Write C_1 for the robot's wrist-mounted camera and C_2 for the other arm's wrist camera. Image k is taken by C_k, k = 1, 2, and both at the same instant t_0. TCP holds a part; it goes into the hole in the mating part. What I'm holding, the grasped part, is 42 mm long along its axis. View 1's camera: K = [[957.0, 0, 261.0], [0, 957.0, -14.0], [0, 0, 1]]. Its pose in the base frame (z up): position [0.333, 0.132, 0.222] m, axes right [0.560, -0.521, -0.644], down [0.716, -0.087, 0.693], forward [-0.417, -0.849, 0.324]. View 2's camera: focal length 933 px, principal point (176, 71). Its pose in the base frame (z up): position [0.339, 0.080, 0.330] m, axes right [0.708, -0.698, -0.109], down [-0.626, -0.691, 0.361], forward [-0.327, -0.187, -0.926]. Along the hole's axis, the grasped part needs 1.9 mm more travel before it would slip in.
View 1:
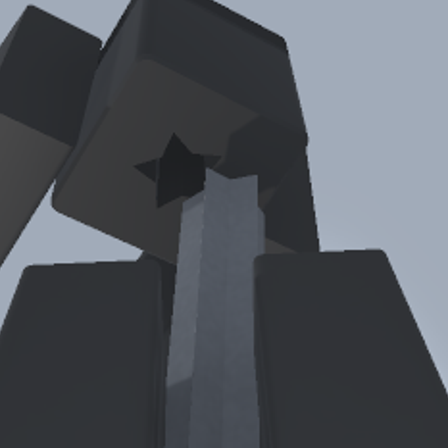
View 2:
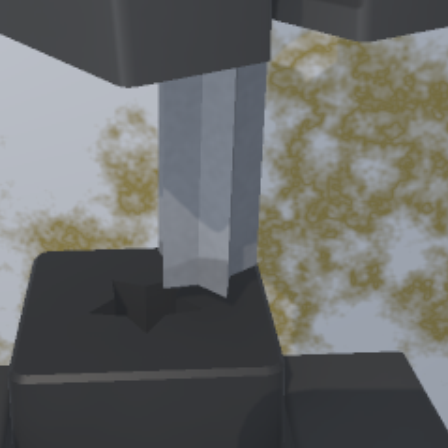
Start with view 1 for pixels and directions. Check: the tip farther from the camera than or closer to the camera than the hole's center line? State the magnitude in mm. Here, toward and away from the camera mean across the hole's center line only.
Farther, 1.4 mm
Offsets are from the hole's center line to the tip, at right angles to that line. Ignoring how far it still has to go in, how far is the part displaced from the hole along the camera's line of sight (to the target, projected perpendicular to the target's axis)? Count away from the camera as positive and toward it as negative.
+1.4 mm
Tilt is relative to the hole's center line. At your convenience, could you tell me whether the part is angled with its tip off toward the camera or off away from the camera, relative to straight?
Toward
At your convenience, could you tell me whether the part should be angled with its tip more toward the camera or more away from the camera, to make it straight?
Away
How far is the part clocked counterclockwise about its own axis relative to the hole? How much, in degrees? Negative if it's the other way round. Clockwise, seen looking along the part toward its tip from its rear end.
20.6
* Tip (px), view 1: (226, 195)
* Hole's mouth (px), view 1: (179, 173)
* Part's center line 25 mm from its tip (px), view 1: (217, 423)
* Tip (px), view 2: (203, 271)
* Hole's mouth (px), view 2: (145, 301)
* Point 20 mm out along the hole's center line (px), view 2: (139, 49)
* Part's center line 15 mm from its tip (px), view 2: (208, 96)
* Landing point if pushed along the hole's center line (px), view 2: (203, 293)
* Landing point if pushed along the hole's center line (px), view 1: (225, 184)
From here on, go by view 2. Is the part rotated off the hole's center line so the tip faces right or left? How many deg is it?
Left, 1.3°
